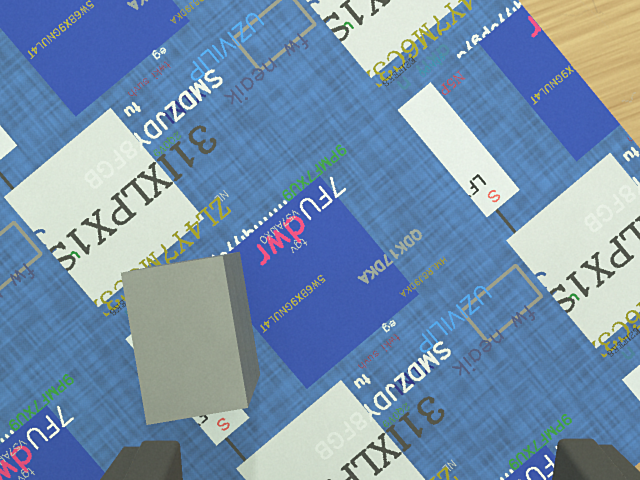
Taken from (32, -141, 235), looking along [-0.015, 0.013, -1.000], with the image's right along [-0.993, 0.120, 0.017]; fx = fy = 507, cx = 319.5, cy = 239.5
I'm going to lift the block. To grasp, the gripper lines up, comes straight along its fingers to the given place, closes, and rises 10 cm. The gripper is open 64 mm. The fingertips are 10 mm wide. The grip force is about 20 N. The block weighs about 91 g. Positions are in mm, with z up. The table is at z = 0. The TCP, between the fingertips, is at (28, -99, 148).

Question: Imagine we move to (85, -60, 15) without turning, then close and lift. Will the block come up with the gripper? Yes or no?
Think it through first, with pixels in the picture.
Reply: Open fingertips: (139, 432) and (286, 432)
Their height above the table: 15 mm
Way in: clear.
Between the pads: nothing. They close 10 mm to the side of it.
Answer: No
